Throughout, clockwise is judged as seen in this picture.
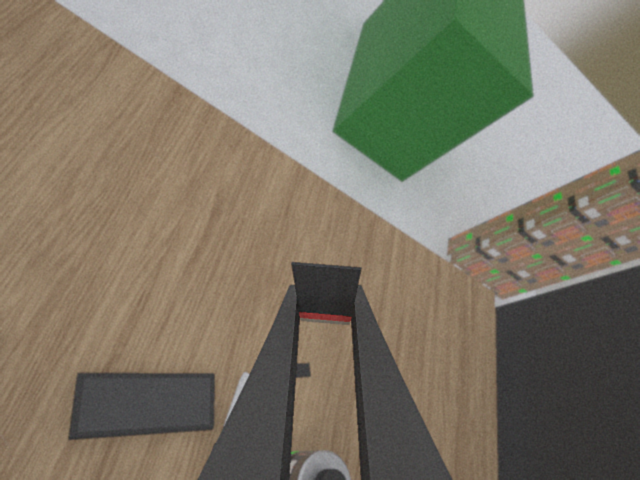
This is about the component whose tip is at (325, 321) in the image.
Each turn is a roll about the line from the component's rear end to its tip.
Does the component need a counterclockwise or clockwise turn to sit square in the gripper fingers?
counterclockwise
